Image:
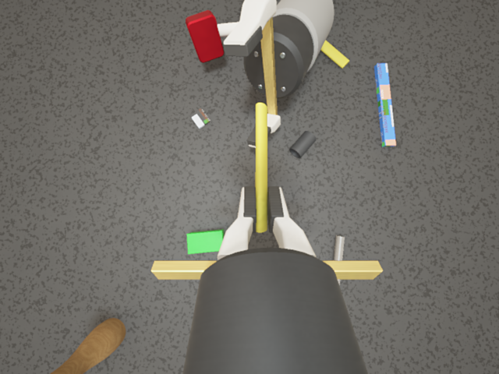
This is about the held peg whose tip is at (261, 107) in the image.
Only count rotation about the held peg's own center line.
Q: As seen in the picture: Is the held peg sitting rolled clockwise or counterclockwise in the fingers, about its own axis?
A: Counterclockwise
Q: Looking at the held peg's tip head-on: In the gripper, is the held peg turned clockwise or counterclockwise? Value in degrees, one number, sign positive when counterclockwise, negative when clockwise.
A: -15.9
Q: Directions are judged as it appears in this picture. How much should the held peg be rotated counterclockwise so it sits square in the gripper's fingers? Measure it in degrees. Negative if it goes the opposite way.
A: -15.9
